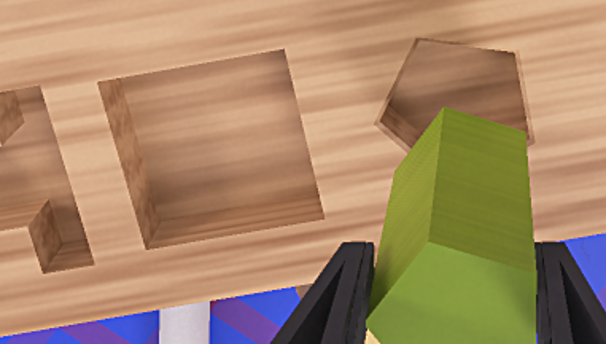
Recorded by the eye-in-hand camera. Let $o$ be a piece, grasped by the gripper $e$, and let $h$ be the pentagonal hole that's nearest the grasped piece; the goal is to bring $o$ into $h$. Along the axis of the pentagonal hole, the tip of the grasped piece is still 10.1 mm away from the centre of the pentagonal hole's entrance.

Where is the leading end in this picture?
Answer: (466, 171)
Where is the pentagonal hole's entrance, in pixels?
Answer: (458, 109)
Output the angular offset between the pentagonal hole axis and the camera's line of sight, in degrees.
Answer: 23 degrees
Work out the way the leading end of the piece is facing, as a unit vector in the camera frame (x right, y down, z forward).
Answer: [0.01, -0.24, 0.97]
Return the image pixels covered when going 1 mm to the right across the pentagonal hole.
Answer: 6.1
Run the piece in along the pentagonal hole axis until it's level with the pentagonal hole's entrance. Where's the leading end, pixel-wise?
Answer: (466, 143)
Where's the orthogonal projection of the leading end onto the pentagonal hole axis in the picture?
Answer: (458, 134)
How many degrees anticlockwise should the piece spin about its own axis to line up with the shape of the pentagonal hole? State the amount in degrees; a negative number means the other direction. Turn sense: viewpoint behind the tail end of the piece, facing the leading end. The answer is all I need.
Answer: 10
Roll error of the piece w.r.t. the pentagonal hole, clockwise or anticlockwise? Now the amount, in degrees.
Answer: Clockwise, 10 degrees
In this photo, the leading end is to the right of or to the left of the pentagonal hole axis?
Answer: Right
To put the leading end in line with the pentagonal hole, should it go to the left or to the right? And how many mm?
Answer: Left, 1 mm
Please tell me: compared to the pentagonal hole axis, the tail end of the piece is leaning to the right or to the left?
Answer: Left
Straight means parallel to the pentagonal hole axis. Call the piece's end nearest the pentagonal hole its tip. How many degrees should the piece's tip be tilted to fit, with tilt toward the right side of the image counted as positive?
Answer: -2°
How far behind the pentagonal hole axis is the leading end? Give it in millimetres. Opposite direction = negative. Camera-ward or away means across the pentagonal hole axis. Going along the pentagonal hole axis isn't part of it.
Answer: 6
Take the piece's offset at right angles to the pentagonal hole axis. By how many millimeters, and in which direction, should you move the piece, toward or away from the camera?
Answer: 6 mm toward the camera
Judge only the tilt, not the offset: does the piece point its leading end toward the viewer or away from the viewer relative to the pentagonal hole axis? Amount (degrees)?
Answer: Away, 1 degree
